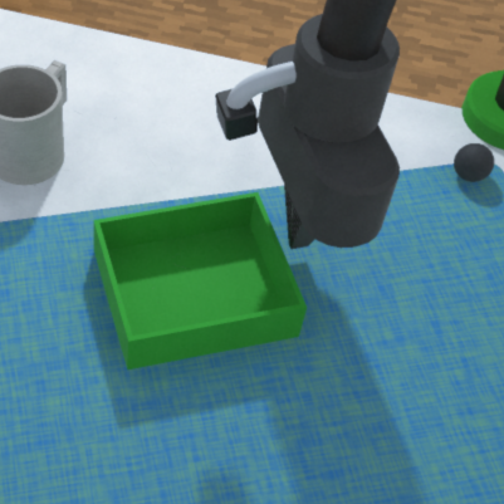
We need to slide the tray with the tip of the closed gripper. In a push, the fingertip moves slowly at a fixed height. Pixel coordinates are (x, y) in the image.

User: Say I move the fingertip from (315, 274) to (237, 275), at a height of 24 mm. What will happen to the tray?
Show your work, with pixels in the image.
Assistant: In the image, it goes mostly left.
The center of mass is at (194, 282). Projected to the push's height, it's at (195, 274).
The push's line passes through the center of mass.
Pushing left, through the center of mass, slides it with almost no turn.
Answer: It slides along with almost no turn.
